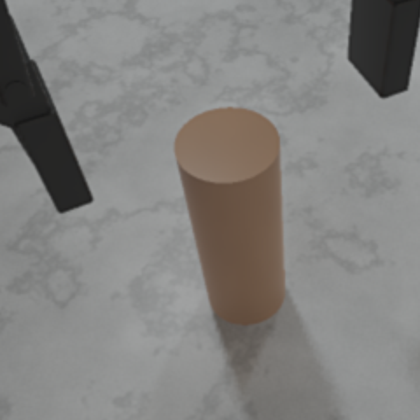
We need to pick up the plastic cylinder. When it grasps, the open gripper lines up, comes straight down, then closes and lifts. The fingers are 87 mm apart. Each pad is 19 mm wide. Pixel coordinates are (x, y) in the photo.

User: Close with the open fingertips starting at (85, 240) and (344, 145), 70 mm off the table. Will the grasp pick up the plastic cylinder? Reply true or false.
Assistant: true
